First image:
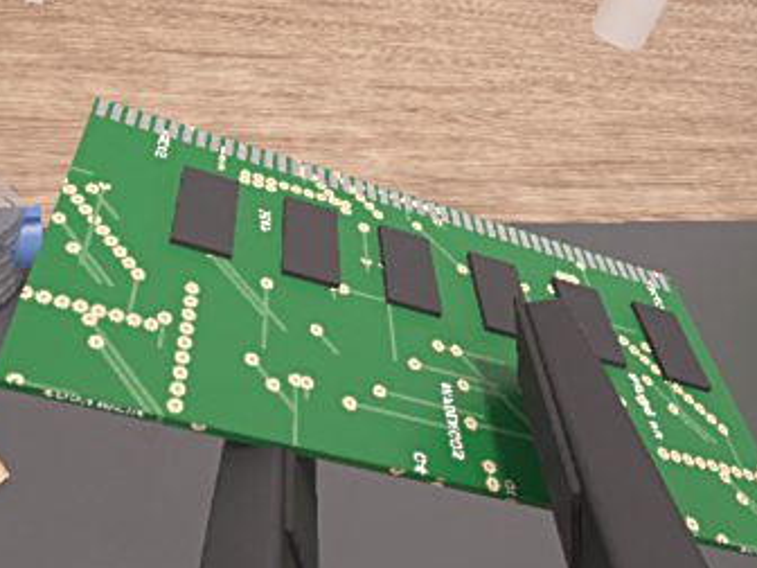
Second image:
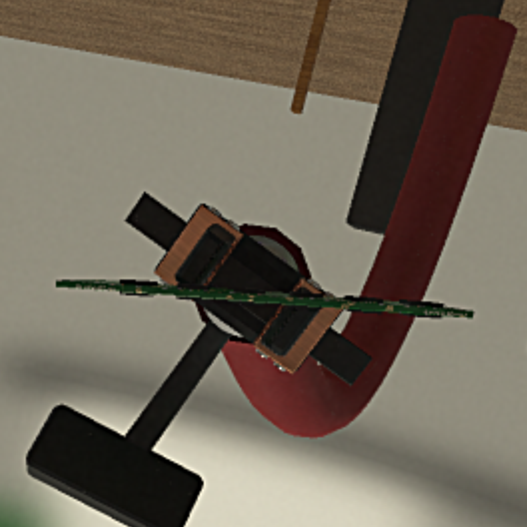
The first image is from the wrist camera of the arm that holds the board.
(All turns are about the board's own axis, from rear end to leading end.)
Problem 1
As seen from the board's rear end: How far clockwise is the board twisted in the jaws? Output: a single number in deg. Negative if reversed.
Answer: 32
